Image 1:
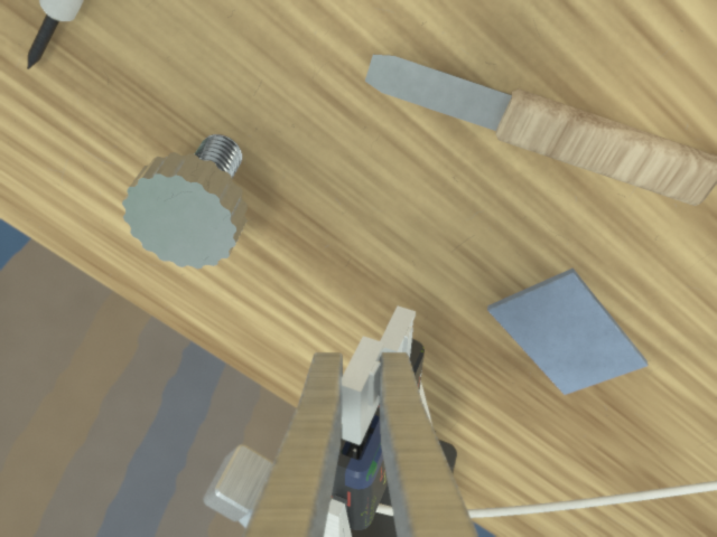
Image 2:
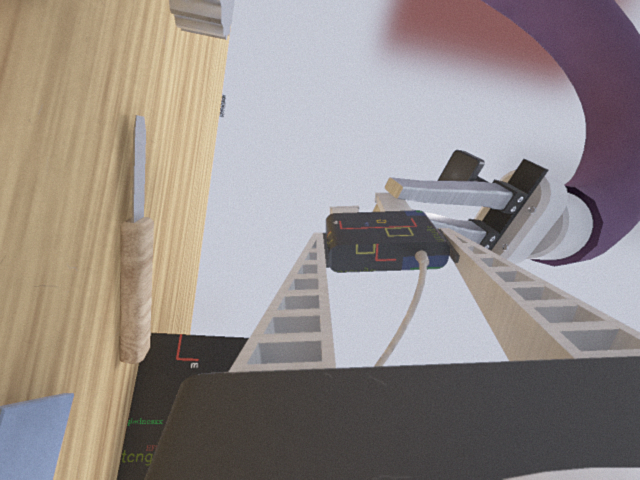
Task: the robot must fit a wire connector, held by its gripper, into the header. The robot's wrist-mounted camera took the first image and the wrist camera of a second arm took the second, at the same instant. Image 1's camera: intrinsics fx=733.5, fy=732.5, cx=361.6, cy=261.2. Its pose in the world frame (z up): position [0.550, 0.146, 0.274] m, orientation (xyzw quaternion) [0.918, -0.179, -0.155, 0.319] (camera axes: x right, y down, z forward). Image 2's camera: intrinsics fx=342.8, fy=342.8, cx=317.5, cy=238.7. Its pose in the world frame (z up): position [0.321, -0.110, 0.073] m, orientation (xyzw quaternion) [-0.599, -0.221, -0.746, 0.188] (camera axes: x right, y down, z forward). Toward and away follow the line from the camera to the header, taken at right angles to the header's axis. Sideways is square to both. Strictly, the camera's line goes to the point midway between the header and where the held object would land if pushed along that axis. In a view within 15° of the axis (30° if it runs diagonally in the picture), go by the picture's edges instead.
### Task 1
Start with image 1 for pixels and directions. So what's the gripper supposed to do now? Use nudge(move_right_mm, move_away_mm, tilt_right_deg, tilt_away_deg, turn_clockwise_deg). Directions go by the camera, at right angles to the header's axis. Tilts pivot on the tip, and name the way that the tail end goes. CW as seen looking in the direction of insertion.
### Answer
nudge(0.0, 0.1, 0, 0, 0)
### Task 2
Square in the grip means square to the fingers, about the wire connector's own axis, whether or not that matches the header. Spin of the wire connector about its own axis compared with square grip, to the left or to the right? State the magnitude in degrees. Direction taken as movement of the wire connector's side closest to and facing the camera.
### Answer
22° left
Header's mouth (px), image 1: (360, 434)
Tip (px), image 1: (360, 420)
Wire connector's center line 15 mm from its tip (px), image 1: (361, 389)
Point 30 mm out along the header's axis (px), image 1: (362, 374)
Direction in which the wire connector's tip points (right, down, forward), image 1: [-0.01, 0.70, 0.72]
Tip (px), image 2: (398, 215)
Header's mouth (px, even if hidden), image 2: (401, 221)
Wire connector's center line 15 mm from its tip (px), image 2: (392, 204)
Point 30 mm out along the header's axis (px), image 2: (389, 200)
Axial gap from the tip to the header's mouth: 0.0079 m
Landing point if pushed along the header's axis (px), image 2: (401, 221)
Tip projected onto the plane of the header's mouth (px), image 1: (360, 435)
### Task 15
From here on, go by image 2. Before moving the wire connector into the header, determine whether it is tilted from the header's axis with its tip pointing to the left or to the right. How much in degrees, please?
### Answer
0°
